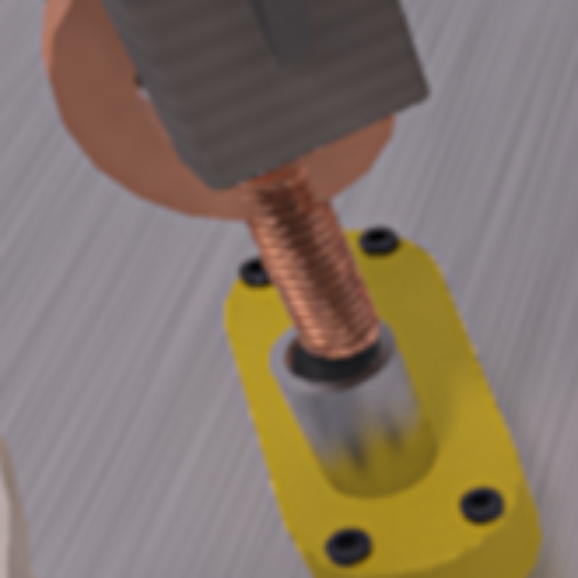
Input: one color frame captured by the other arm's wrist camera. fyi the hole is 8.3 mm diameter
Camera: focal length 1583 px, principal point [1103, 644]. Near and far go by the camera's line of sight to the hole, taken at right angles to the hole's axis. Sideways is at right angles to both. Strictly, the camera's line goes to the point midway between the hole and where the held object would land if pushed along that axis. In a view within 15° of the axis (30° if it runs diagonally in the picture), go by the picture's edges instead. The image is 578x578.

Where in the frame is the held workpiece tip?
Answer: [341, 331]

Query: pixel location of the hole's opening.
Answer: [332, 351]

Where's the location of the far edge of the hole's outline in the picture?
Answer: [321, 326]

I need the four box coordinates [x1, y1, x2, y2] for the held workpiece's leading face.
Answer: [301, 306, 380, 358]

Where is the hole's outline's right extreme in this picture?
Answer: [374, 338]

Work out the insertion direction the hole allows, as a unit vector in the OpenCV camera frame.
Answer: [-0.06, 0.59, 0.81]

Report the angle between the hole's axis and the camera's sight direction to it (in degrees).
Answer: 50°

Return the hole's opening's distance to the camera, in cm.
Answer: 18.1 cm

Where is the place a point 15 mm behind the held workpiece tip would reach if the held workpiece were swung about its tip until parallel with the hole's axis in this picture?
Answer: [289, 214]

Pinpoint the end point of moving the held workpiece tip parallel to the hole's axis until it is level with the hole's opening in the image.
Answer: [341, 332]

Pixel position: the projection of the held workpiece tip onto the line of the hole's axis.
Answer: [332, 350]

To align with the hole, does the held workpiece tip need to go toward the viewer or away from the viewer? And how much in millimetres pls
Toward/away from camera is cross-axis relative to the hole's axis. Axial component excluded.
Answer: Toward, 2.3 mm

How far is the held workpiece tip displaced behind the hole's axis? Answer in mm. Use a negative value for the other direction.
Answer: 2.3

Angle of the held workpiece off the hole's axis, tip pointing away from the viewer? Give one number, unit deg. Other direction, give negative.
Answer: 0

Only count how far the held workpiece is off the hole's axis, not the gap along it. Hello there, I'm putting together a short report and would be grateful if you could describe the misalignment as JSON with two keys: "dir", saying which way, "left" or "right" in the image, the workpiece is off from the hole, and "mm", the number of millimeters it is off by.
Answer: {"dir": "right", "mm": 1.5}
